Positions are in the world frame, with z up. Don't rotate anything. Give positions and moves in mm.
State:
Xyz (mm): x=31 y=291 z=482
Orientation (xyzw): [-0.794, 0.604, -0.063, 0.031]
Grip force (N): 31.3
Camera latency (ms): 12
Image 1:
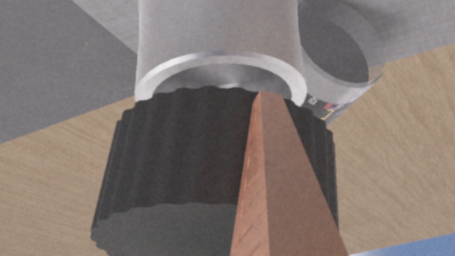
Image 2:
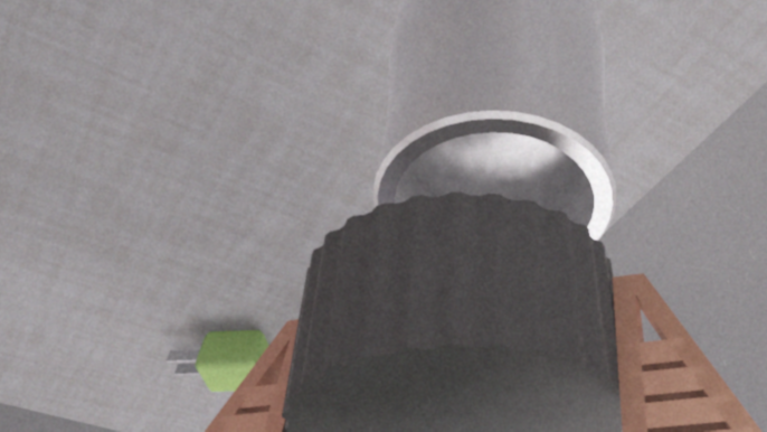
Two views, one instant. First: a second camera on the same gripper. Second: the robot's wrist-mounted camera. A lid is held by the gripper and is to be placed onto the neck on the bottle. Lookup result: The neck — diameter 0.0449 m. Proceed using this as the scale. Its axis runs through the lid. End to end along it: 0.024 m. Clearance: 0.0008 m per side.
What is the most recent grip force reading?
31.3 N
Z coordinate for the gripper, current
482
